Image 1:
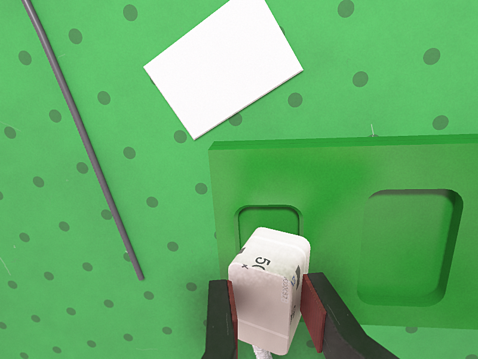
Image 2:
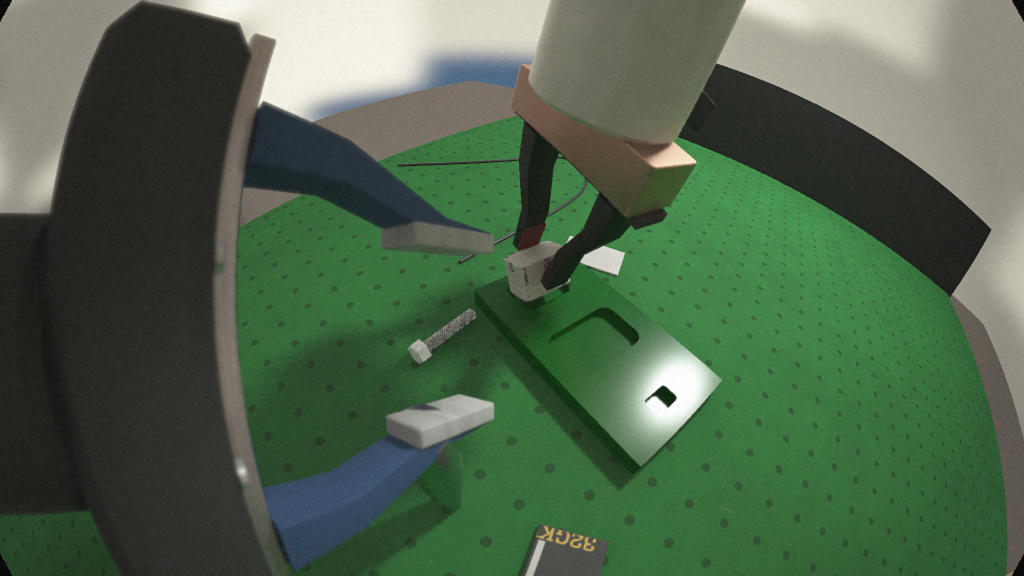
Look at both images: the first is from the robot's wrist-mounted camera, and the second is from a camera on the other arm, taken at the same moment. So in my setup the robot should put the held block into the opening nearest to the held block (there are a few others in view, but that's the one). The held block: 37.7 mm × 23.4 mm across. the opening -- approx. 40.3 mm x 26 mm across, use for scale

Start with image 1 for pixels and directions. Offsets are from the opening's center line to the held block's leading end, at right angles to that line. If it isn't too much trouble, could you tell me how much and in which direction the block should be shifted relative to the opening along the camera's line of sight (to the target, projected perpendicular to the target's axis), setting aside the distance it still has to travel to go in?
4 mm toward the camera
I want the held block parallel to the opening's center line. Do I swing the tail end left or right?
right
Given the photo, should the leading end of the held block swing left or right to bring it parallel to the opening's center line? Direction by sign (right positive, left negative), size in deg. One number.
-18
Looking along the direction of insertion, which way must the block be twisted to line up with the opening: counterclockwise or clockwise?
counterclockwise
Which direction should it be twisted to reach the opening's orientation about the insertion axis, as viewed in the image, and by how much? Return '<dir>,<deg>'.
counterclockwise,4
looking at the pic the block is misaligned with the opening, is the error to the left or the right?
to the right
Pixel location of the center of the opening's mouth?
(268, 250)
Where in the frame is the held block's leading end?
(280, 269)
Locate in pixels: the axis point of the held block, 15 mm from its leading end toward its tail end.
(267, 293)
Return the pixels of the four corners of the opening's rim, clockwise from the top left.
(236, 208), (299, 208), (299, 288), (241, 286)
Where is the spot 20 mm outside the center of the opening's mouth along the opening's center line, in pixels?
(267, 280)
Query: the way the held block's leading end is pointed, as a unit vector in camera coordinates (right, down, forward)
[0.42, -0.39, 0.82]
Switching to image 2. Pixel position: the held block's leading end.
(540, 285)
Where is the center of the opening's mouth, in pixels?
(539, 287)
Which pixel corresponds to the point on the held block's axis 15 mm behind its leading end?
(537, 266)
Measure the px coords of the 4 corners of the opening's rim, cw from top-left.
(505, 287), (549, 267), (572, 287), (528, 310)
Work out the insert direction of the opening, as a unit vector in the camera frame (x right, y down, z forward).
[-0.05, 0.73, 0.68]
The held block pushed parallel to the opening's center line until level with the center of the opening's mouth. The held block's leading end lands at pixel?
(539, 293)
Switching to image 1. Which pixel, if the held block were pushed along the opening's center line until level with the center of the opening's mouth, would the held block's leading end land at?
(280, 258)
